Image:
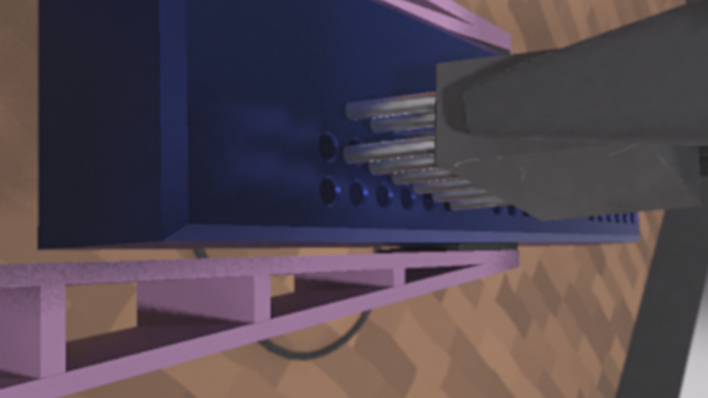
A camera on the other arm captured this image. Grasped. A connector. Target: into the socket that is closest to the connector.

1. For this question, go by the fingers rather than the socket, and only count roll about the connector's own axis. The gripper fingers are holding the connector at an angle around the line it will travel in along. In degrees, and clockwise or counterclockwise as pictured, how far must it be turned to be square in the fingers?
9 degrees, counterclockwise

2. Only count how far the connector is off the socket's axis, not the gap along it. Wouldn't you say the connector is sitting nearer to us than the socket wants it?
Yes

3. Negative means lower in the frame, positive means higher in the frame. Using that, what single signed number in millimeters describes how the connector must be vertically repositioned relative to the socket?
-1.8 mm

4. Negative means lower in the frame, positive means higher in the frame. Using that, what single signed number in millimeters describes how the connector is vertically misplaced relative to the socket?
+1.8 mm

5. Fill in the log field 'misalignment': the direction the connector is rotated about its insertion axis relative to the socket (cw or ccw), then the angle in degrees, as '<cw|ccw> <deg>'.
cw 9

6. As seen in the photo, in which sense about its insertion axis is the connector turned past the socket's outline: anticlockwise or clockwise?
clockwise

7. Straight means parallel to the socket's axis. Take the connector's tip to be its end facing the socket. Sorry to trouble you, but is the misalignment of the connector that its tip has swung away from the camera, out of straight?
No

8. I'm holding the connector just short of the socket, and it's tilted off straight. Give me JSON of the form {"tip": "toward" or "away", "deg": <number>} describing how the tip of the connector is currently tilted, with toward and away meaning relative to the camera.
{"tip": "toward", "deg": 5}
